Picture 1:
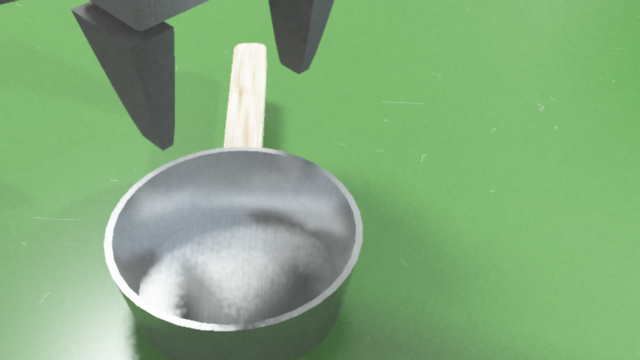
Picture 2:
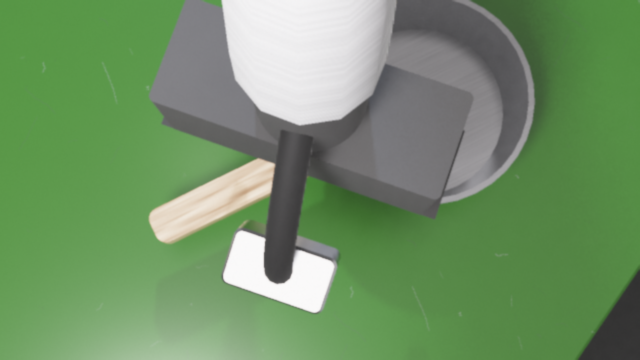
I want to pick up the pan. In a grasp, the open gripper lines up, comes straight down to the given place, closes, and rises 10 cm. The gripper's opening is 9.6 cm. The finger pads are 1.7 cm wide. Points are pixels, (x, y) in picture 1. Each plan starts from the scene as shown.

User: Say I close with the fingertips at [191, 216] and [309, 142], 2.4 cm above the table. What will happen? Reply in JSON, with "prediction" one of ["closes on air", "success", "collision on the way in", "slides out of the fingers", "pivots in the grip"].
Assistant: {"prediction": "pivots in the grip"}

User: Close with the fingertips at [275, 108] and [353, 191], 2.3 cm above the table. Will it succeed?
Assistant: No.
